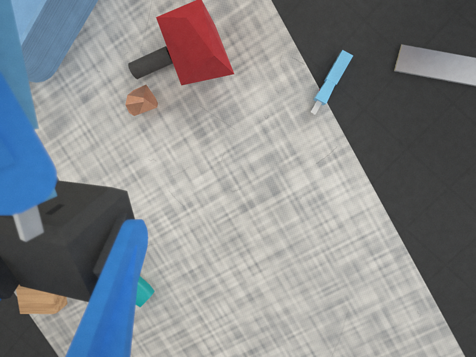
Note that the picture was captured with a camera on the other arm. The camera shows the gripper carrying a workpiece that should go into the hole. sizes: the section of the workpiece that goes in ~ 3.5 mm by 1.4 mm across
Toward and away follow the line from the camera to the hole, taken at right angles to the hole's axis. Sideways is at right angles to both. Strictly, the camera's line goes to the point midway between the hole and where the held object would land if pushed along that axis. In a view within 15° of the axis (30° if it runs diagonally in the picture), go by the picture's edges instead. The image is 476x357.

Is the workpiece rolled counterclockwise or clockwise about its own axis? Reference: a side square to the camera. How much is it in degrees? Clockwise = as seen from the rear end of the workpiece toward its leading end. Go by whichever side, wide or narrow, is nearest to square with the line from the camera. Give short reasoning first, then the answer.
Across its leading end, its midline runs from [23, 240] to [41, 231]
Square to the camera, that would run from [21, 239] to [43, 232]
So it's rolled about 27° counterclockwise
Final answer: counterclockwise, 27 degrees
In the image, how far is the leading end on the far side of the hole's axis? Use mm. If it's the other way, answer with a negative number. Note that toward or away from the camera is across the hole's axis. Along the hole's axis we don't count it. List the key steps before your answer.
Leading end at [32, 235], hole at [55, 209]
Gap along the axis ≈ 0.7 mm
Pushed straight in, it lands at [33, 238]
Its miss has a component of 19.2 px towards the camera
Scale that way ≈ 2.35 px/mm
Offset = 19.2 / 2.35 = 8.2 mm
Final answer: -8.2
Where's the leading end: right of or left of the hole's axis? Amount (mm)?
left, 5.6 mm
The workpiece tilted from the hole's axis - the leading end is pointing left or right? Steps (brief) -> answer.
Leading end at [32, 235]
10 mm back along its center line: [20, 192]
If it were straight, that would be at [9, 194]
The difference has a component of 10.9 px right
At about 7.08 px/mm, that's 10.9 / 7.08 = 1.5 mm
Its rear end leans asin(1.5 / 10) = 9° that way, so its leading end points left
Final answer: left
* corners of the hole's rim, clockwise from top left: [44, 213], [58, 203], [65, 204], [51, 215]
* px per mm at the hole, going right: 5.2
